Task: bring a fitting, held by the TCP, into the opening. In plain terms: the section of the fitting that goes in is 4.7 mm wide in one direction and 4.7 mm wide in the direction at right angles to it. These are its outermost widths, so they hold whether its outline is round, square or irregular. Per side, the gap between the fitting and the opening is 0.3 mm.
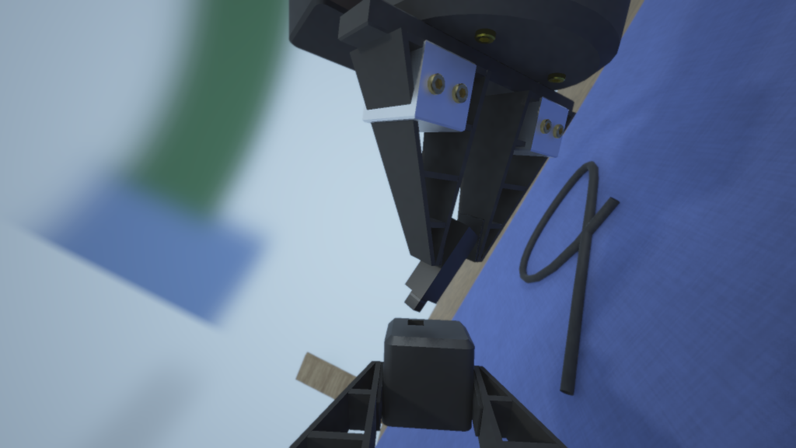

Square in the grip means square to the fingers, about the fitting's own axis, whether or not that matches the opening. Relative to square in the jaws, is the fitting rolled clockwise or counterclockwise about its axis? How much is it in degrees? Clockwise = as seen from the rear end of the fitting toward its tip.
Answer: Hard to tell from this view: probably between 3.0° counterclockwise and 37.0° counterclockwise. A closer look or another angle would help.
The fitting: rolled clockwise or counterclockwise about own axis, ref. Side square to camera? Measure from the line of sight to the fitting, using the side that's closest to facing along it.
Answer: Clockwise
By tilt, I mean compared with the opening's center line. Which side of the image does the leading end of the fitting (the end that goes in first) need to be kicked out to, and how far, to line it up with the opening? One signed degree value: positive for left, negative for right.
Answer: -31.7°
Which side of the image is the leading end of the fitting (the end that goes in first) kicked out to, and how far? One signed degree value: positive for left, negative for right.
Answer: 31.7°
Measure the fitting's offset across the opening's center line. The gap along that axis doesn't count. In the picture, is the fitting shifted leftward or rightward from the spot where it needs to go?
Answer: It's shifted leftward.
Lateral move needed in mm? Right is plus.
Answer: 1.5 mm
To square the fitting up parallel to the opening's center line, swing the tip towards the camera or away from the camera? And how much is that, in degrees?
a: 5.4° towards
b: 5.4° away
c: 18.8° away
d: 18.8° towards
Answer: b
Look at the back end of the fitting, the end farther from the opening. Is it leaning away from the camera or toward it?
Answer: Away
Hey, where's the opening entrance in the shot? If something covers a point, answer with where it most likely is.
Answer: (415, 322)
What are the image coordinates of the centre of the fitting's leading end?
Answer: (411, 307)
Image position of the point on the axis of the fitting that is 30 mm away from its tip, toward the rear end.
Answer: (460, 234)
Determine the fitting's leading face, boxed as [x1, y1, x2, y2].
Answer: [403, 302, 419, 312]
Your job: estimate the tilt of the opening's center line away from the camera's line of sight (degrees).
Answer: 71.6°
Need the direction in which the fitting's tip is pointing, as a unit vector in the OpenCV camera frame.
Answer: [-0.56, 0.83, -0.03]
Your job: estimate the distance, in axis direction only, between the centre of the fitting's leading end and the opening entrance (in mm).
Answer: 5.1 mm
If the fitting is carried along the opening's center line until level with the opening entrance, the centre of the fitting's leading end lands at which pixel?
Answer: (411, 322)
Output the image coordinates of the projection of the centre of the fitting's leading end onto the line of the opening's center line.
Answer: (416, 307)
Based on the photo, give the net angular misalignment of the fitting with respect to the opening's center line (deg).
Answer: 32.1°
